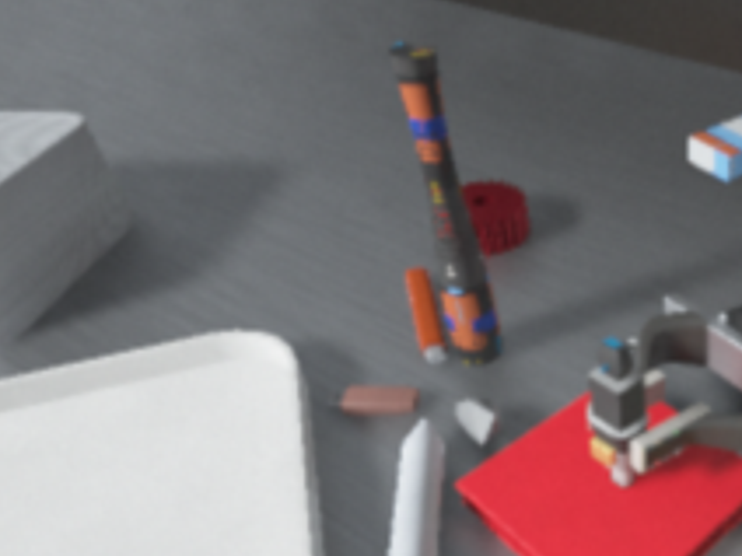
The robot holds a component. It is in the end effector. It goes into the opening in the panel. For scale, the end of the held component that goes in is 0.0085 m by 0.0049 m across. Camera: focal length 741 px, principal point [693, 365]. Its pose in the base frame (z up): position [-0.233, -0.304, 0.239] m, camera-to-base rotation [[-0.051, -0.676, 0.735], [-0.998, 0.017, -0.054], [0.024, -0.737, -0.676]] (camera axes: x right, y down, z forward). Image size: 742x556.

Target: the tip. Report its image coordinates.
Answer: [623, 478]
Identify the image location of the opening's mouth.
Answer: [623, 478]
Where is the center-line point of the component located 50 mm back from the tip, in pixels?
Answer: [615, 365]
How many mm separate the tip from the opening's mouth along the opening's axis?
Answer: 0.4 mm
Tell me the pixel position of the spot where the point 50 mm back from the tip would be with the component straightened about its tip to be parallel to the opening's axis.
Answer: [616, 375]
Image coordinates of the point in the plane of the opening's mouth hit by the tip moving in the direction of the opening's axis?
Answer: [623, 479]
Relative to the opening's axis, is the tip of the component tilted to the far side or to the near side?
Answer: near side
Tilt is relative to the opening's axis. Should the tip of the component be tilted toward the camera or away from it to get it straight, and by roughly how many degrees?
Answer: Away from the camera, 6°
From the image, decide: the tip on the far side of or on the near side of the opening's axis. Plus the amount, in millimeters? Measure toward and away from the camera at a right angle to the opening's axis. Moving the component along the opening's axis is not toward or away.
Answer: near side, 0.5 mm
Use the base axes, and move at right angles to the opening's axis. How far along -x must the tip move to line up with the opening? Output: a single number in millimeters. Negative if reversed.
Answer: -0.5
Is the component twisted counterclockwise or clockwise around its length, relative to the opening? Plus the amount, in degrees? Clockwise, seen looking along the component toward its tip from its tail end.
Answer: Can't tell exactly from this view: somewhere between 35 degrees clockwise and 8 degrees counterclockwise. A closer look or another angle would help.
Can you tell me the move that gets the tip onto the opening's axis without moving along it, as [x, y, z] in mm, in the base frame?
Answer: [0.5, 0.0, 0.0]
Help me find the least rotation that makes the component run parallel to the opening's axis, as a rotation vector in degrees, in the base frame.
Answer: [1, -5, 0]
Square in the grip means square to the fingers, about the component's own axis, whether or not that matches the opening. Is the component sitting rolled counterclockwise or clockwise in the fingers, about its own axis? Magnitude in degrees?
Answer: Can't tell exactly from this view: somewhere between 9 degrees clockwise and 35 degrees counterclockwise. I'd look again from closer, or from another side.
